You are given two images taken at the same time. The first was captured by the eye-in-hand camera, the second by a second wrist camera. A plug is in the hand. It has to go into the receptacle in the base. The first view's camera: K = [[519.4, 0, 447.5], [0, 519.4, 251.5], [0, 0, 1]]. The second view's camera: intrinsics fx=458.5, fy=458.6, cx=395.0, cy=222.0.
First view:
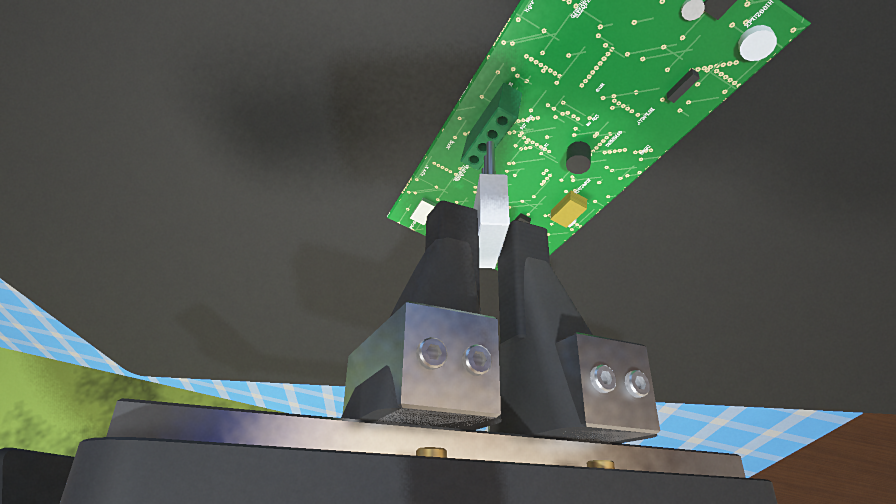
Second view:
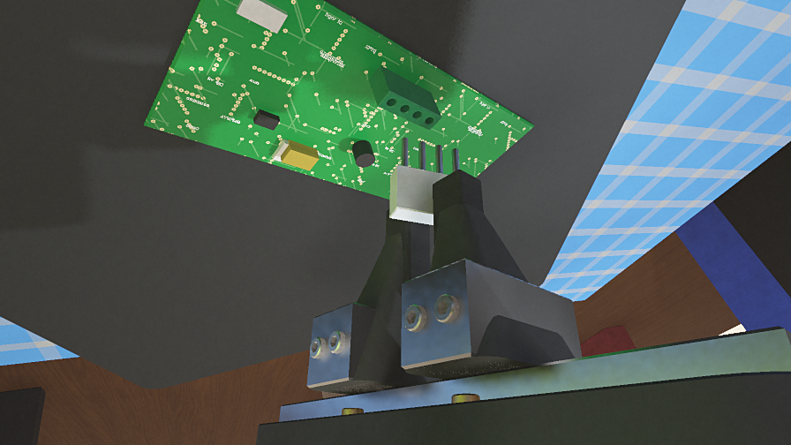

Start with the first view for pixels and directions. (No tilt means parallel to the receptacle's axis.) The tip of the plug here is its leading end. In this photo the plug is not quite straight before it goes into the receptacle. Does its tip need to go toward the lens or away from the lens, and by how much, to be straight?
Away from the lens, 12°
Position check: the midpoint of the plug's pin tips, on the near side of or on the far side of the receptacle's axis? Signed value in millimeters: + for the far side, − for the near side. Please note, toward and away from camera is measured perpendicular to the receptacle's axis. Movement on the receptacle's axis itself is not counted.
-2.7
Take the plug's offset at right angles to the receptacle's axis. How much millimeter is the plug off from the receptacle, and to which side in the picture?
1.0 mm to the right
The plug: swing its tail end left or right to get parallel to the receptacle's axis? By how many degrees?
Left, 11°
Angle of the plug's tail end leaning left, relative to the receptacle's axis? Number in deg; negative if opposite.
-11
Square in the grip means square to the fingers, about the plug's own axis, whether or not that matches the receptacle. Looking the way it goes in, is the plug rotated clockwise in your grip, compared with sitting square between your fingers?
No
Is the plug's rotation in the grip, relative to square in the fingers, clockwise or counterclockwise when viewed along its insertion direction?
Counterclockwise
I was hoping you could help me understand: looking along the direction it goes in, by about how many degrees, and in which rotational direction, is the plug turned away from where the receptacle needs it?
22° counterclockwise
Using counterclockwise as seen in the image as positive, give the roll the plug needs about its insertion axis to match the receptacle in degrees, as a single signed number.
-22
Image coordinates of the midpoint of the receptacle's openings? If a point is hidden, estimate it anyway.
(487, 141)
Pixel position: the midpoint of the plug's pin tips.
(486, 163)
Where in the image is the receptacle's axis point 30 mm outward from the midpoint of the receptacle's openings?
(469, 220)
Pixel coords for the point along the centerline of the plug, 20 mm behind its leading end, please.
(488, 233)
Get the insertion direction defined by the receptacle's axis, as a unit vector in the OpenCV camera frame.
[0.19, -0.74, 0.64]
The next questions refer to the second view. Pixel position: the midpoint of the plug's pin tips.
(430, 145)
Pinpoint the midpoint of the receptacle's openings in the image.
(411, 112)
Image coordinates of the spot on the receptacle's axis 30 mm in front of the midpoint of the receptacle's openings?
(442, 190)
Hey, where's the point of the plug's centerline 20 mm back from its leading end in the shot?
(432, 206)
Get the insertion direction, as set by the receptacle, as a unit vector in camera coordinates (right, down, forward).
[-0.25, -0.80, 0.54]
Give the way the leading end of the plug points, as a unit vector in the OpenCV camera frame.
[0.01, -0.89, 0.46]
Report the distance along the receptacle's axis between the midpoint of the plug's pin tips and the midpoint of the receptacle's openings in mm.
12.2 mm
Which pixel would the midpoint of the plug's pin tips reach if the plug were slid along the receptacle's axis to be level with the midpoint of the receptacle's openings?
(418, 116)
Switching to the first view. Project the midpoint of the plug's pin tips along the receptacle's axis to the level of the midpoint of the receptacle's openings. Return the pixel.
(493, 134)
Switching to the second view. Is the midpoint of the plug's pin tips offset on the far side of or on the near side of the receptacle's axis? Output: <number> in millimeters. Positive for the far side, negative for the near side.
2.4
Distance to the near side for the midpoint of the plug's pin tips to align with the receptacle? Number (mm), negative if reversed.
2.4
